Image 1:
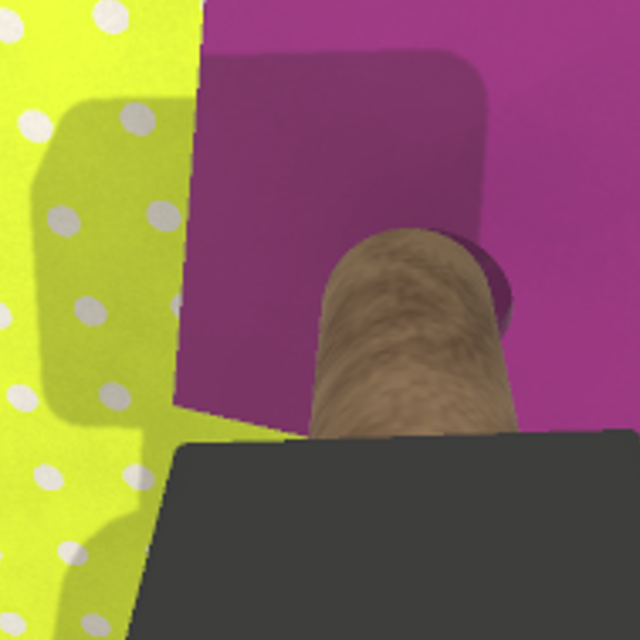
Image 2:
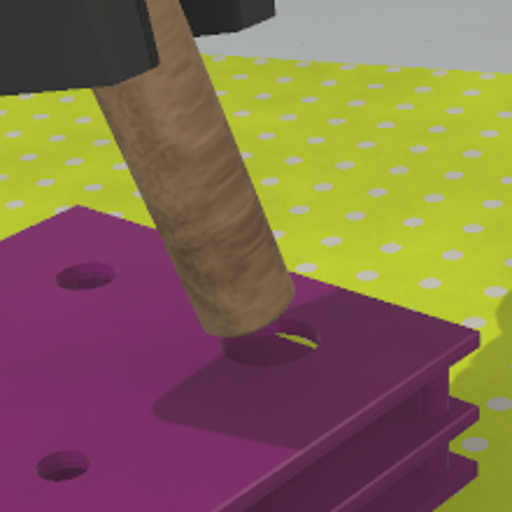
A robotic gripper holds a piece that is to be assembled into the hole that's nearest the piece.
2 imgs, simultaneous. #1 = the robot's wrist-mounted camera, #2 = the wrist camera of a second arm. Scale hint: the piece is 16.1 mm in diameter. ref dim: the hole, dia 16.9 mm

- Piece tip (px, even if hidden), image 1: (406, 305)
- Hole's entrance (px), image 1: (432, 298)
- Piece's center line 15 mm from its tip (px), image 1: (411, 399)
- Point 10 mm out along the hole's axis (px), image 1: (416, 369)
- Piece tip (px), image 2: (249, 310)
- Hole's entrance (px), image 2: (269, 341)
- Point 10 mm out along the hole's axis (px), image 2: (264, 286)
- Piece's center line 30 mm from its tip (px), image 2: (175, 140)
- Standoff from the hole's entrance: 8.7 mm
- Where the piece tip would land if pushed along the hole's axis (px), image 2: (254, 359)
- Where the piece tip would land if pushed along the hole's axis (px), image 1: (421, 246)
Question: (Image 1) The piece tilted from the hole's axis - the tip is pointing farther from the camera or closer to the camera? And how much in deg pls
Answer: Farther, 14°
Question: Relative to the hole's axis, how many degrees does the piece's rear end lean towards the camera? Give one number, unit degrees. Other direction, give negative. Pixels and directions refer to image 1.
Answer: 14
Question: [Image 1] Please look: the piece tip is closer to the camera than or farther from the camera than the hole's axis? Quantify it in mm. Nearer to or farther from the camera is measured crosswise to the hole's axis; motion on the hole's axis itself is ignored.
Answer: Closer, 5.8 mm
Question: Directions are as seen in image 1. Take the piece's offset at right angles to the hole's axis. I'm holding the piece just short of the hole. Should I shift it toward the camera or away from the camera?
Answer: I should shift it away from the camera.
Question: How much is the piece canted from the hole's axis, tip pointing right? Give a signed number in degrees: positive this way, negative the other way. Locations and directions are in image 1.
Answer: -9
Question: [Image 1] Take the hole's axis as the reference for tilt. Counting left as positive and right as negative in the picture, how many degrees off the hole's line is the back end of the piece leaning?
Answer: -9°
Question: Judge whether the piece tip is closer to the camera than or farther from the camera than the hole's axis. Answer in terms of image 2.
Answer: Closer
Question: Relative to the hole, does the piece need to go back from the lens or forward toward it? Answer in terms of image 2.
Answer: Back from the lens, 5.6 mm.
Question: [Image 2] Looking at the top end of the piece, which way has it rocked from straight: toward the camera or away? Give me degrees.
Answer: Toward the camera, 3°
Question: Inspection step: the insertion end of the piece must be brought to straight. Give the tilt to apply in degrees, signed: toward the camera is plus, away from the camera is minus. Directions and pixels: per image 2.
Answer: 3°
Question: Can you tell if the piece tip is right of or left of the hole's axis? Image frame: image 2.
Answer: Left
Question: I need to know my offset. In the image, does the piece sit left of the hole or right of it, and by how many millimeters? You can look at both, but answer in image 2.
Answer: Left of it, 2.8 mm
